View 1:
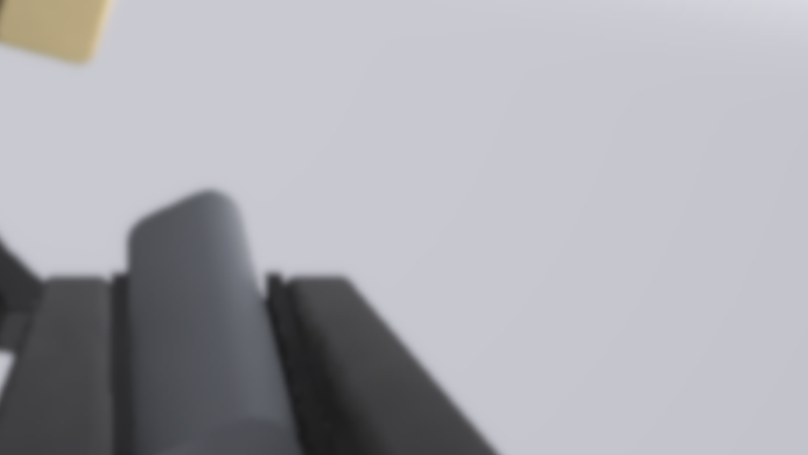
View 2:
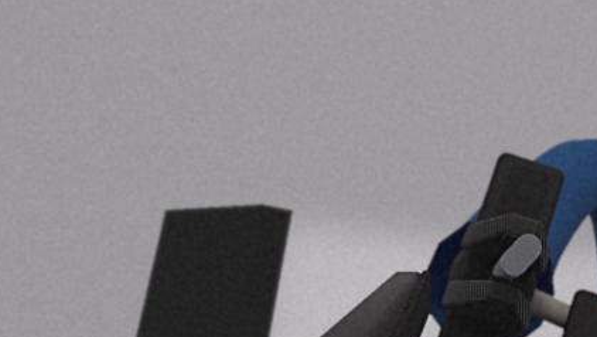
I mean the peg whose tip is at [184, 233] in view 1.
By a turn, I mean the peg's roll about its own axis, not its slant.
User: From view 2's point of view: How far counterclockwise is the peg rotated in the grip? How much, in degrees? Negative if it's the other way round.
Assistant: -26
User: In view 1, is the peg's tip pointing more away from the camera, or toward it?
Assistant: Away
